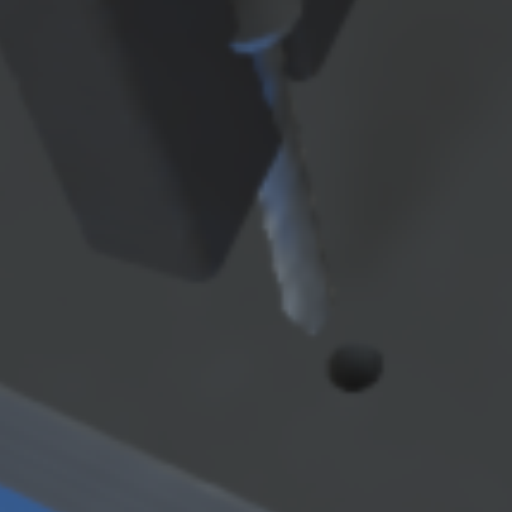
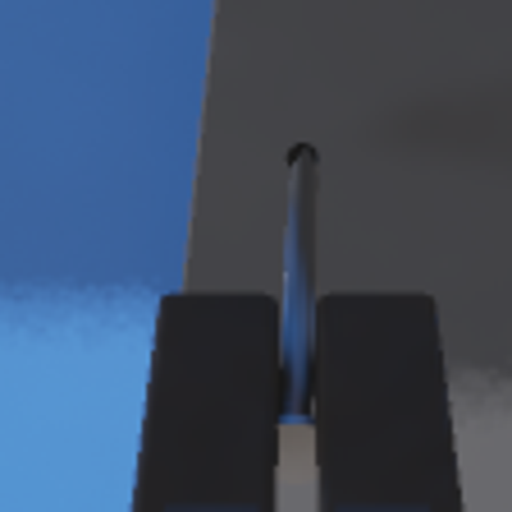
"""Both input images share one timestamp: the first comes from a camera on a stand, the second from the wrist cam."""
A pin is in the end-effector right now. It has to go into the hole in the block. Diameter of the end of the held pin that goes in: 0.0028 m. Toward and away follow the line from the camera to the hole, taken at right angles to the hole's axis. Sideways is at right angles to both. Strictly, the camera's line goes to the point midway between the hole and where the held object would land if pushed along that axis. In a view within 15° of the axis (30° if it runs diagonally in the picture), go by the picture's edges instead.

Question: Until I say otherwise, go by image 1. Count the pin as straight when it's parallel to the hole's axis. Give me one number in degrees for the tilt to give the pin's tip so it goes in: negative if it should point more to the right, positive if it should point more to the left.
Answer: -3°
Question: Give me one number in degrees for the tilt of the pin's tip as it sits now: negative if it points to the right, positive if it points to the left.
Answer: +3°
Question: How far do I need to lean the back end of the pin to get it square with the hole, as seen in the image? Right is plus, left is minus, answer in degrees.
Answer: -3°
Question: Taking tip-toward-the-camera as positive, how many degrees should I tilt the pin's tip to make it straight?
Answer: 5 degrees
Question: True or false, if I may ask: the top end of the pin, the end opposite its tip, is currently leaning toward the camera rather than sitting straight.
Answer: True
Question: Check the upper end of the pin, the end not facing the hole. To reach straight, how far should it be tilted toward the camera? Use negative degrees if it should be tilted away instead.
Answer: -5°
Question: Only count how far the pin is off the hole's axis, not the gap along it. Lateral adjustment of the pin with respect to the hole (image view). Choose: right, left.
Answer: Right
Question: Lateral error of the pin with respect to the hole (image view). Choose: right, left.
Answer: Left
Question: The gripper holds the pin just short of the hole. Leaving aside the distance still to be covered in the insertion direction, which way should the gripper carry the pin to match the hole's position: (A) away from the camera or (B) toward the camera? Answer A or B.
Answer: B
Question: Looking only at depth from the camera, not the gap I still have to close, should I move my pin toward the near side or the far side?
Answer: Toward the near side.
